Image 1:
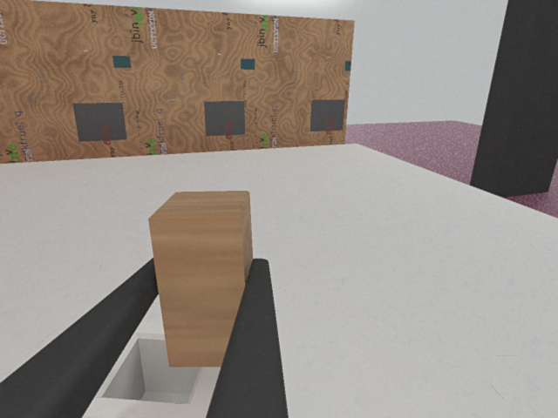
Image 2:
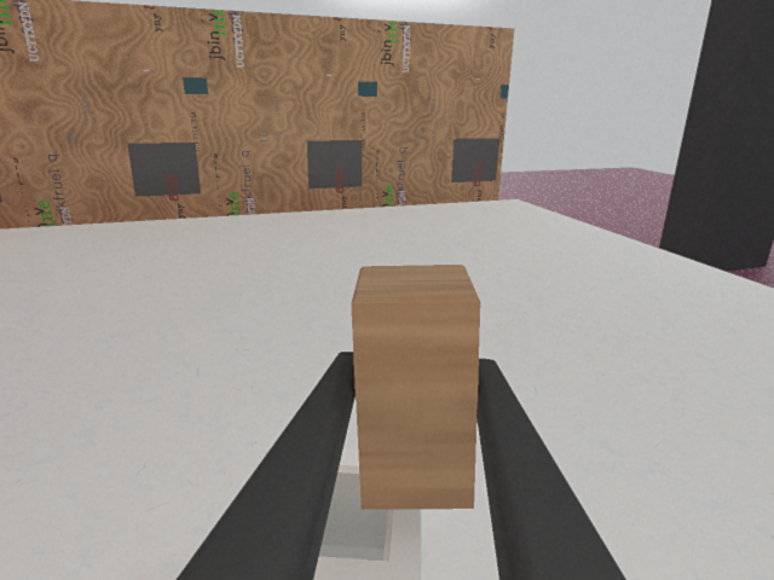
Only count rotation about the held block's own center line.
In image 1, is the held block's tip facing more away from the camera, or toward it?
Away
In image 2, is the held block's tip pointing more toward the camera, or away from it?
Away
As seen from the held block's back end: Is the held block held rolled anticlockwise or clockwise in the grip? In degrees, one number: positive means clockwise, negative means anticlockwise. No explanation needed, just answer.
-3
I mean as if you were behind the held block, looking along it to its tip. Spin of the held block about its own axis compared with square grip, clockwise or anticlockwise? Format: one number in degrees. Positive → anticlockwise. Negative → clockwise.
3
